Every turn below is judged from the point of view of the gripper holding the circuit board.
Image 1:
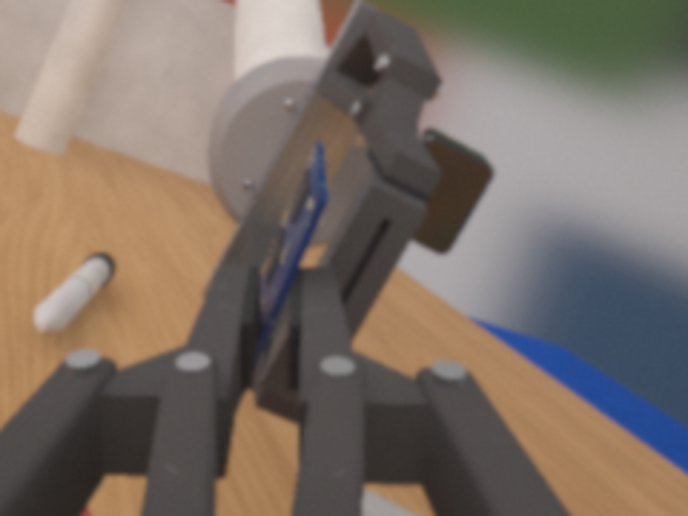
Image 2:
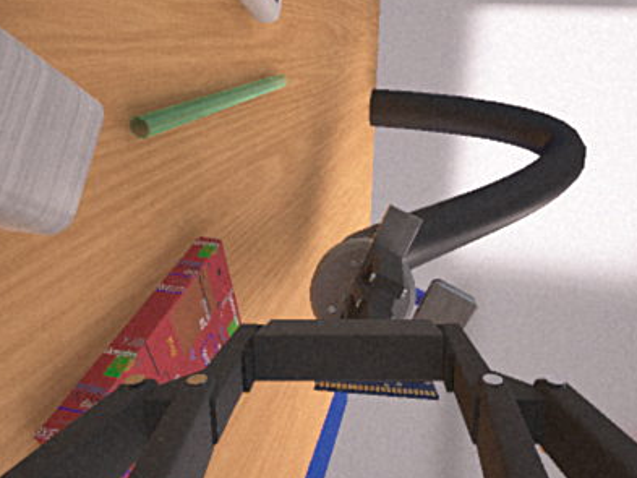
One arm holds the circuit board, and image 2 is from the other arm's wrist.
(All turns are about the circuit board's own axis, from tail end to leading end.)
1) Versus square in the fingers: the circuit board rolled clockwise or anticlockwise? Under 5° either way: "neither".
clockwise
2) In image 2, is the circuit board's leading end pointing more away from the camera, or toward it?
toward
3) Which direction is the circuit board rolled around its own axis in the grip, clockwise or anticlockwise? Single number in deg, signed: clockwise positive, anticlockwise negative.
20.8
